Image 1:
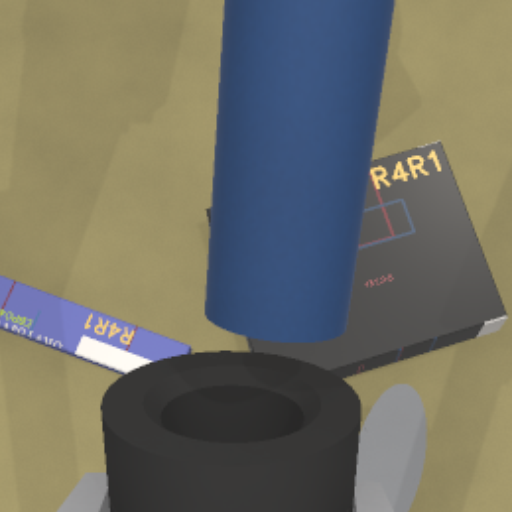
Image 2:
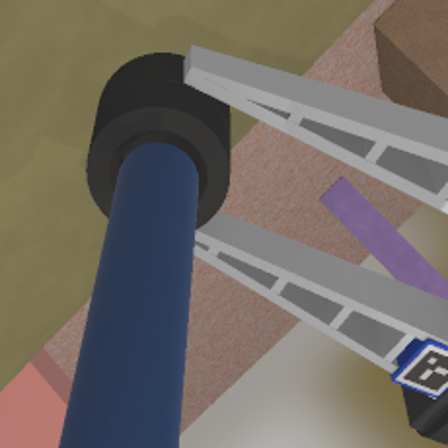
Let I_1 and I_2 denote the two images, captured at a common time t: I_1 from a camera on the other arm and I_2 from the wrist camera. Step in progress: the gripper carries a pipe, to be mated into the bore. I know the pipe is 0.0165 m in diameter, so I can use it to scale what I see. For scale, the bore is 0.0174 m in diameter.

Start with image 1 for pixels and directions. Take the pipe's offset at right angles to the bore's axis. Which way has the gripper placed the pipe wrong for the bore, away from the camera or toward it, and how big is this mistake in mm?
Away from the camera, 1 mm.

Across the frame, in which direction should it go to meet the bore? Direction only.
left

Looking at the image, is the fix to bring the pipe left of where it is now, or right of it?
The fix is to bring it left.

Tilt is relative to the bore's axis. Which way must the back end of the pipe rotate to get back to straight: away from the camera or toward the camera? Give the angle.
Toward the camera, 3°

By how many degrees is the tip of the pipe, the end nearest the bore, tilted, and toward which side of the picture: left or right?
4° to the left

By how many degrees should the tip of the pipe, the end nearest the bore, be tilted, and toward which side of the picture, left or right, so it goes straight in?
4° to the right

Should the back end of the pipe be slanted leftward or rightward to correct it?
It should be slanted leftward.
